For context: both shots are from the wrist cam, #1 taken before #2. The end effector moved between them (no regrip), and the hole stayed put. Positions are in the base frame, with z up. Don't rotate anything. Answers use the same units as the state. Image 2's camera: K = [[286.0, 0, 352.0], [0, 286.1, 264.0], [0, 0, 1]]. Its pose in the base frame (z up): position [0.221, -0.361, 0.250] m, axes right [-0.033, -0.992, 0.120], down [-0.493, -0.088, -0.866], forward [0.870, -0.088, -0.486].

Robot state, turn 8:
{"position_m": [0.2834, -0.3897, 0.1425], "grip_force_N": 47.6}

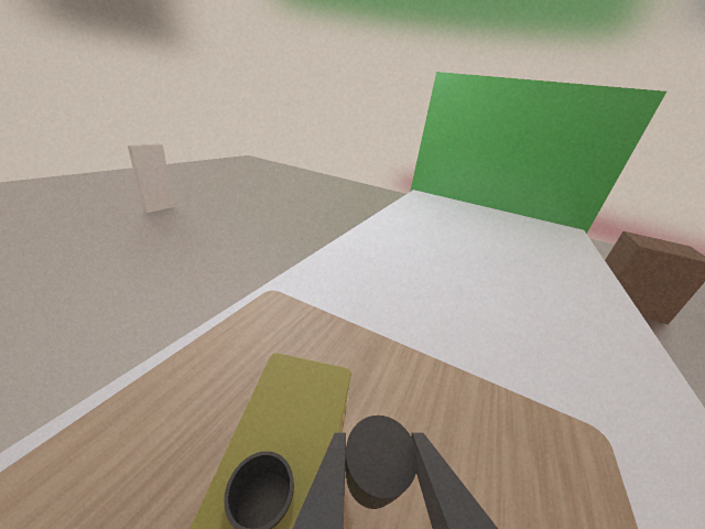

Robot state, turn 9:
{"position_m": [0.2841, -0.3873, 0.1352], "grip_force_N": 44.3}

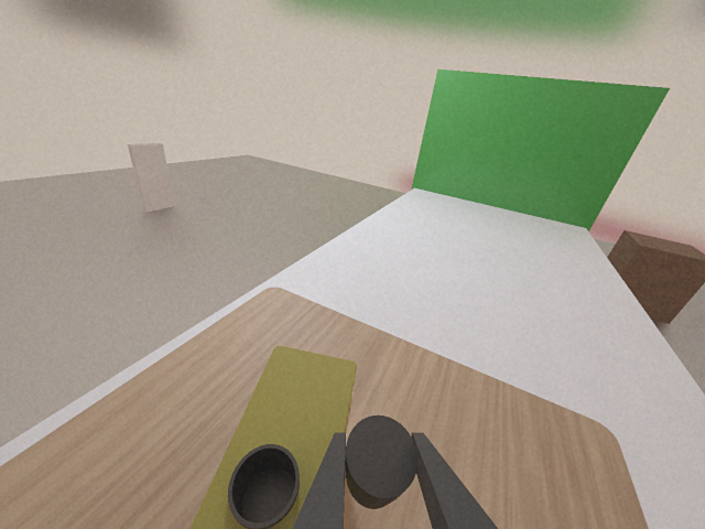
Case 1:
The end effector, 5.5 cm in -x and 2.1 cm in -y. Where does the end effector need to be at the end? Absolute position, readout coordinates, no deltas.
[0.2291, -0.4083, 0.1352]
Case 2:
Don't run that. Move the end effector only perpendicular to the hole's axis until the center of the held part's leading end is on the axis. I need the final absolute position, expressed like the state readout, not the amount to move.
[0.2827, -0.3429, 0.1335]
